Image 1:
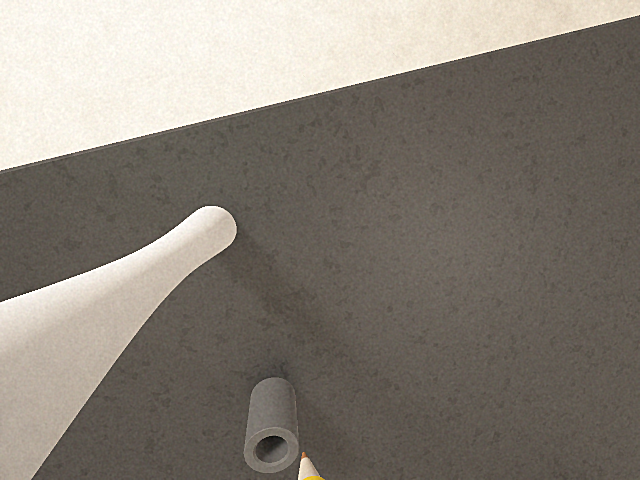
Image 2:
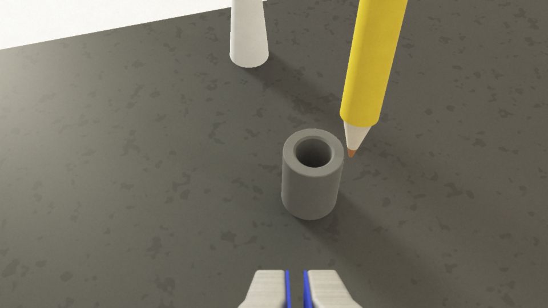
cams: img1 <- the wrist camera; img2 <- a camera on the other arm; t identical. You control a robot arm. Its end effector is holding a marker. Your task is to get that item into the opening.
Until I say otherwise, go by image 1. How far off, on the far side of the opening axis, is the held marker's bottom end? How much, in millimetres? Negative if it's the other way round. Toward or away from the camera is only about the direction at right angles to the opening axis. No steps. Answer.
3.8
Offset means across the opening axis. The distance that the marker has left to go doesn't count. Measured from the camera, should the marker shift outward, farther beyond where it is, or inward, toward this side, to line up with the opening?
Inward
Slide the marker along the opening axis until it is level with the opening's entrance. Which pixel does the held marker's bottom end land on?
(303, 452)
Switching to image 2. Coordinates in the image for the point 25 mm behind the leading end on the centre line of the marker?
(359, 112)
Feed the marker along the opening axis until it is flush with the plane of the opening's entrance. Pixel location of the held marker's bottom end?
(350, 156)
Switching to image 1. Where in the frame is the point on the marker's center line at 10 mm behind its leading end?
(306, 469)
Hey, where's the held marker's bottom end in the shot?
(303, 453)
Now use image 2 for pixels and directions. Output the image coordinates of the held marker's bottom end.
(350, 156)
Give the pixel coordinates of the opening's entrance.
(313, 151)
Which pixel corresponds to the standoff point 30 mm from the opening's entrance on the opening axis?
(318, 106)
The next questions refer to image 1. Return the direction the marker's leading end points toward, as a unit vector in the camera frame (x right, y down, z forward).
[-0.20, -0.02, 0.98]
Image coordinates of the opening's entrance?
(271, 451)
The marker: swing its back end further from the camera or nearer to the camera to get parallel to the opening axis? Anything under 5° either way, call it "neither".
Further
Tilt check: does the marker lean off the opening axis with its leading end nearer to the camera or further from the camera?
Further
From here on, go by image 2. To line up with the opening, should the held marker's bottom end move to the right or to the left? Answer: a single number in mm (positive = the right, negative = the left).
-16.7
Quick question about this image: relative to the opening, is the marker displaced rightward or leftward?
It's displaced rightward.
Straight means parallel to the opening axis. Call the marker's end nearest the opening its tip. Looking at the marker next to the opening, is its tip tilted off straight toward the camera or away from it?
Its tip is tilted off toward the camera.
